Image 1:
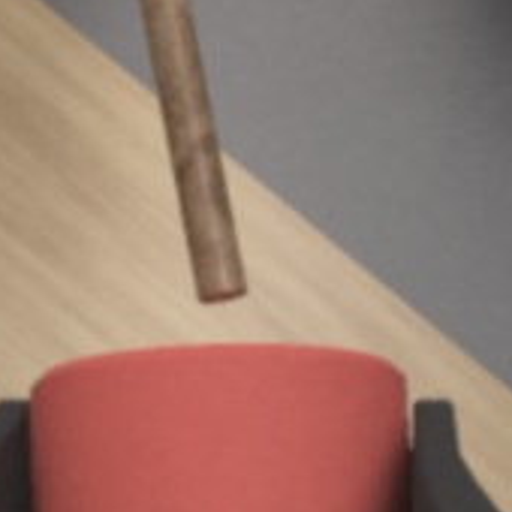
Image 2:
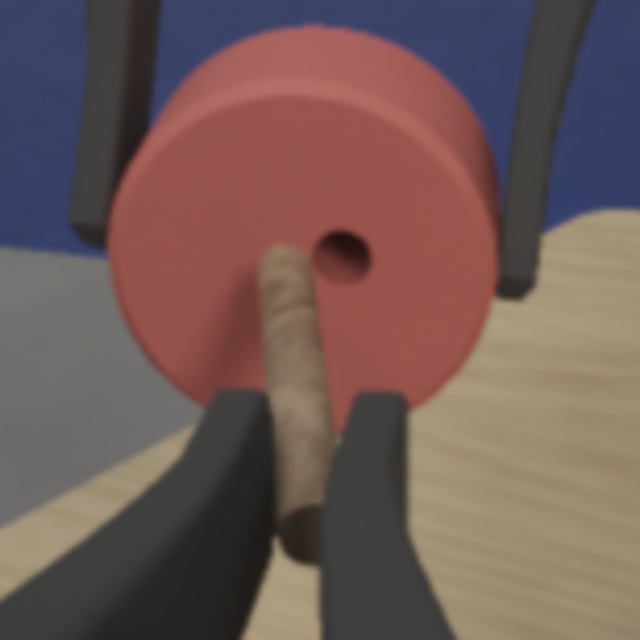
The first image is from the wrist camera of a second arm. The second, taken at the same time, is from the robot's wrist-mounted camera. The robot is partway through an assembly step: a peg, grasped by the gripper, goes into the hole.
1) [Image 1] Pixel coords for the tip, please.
(223, 296)
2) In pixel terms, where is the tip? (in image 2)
(285, 270)
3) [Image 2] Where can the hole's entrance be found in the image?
(342, 258)
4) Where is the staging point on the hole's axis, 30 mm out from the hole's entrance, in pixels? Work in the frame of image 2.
(309, 381)
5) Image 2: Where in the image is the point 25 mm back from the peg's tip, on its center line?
(296, 375)
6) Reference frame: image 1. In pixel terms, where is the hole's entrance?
(180, 374)
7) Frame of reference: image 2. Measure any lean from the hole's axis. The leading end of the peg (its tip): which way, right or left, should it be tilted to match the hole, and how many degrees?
Right, 8.8°
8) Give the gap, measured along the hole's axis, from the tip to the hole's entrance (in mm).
8
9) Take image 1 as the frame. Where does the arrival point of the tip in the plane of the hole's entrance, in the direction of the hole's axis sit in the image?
(225, 370)
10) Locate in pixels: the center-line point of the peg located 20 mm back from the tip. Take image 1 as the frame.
(187, 119)
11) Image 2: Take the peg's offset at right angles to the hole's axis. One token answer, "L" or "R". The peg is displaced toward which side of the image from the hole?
L
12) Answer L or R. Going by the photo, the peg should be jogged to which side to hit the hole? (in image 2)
R
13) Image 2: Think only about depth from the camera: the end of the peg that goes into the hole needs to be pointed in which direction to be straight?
Toward the camera
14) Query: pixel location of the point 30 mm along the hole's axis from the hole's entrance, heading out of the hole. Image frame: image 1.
(173, 105)
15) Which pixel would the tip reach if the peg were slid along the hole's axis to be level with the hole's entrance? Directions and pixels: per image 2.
(294, 241)
